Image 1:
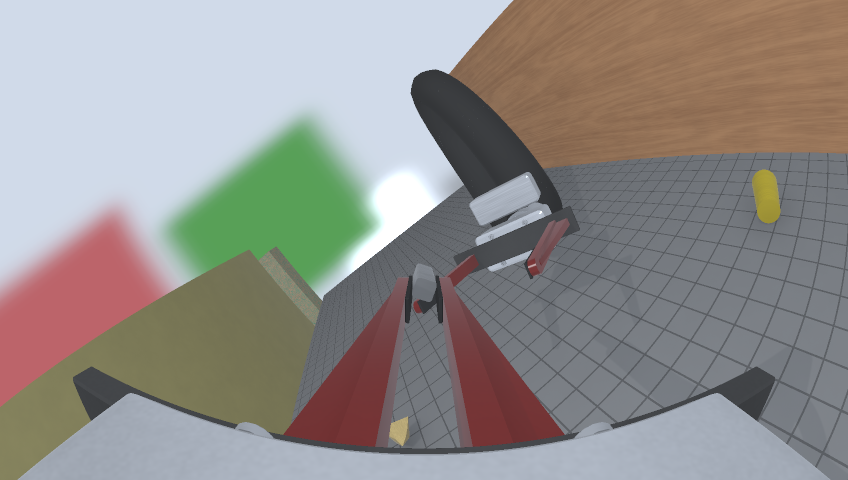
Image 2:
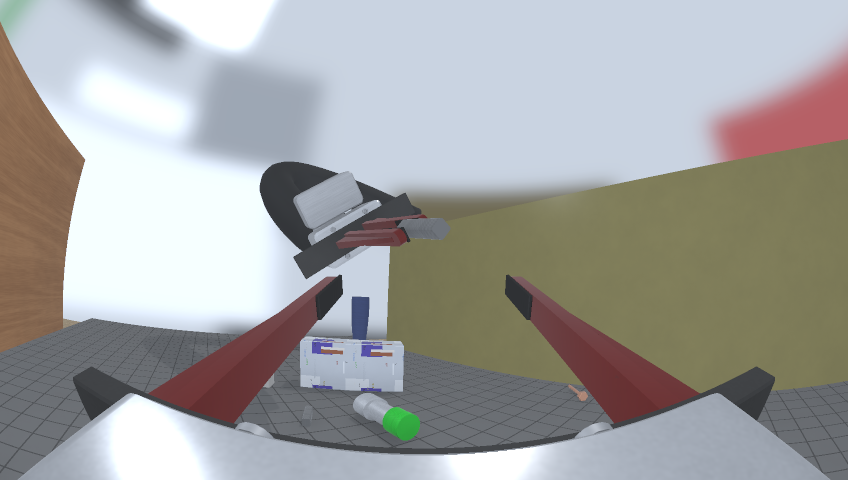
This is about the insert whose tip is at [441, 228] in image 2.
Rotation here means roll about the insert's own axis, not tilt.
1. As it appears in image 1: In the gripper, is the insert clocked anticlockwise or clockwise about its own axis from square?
Clockwise
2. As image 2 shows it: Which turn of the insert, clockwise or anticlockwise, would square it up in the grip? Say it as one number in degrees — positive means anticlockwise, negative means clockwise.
-19
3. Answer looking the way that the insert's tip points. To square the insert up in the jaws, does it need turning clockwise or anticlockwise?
Anticlockwise
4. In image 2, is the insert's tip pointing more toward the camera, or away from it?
Toward
